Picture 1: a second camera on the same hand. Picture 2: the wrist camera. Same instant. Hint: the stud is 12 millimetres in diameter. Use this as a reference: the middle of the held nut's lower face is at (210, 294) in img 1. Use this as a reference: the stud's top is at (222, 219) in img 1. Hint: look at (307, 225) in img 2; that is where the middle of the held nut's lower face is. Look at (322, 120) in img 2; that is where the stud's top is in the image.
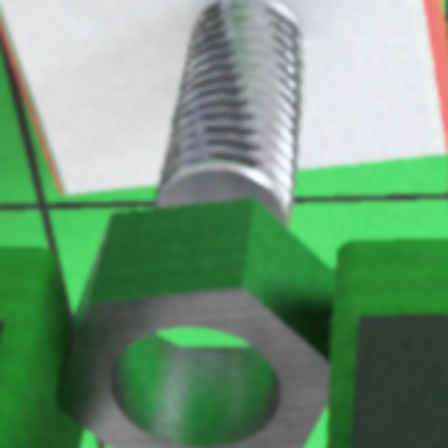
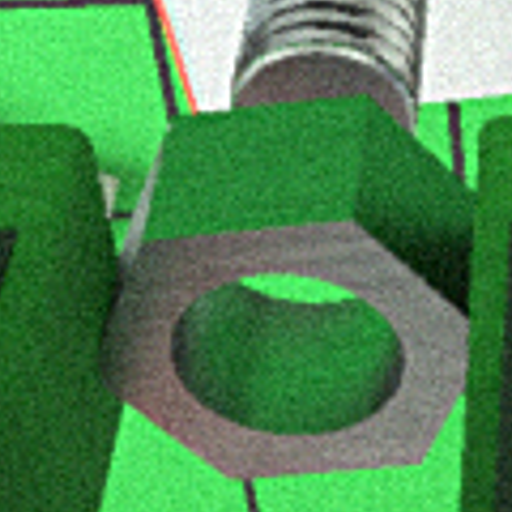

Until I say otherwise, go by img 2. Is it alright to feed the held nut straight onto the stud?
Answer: Yes. It's lined up and straight, so slide it straight on.
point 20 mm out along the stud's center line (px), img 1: (194, 396)
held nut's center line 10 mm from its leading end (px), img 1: (196, 388)
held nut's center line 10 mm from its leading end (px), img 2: (287, 355)
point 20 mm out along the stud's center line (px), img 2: (286, 365)
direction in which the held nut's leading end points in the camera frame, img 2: [0.03, -0.60, 0.80]
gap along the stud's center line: 9.2 mm
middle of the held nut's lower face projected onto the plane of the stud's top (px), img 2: (322, 120)
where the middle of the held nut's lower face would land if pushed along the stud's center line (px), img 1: (222, 219)
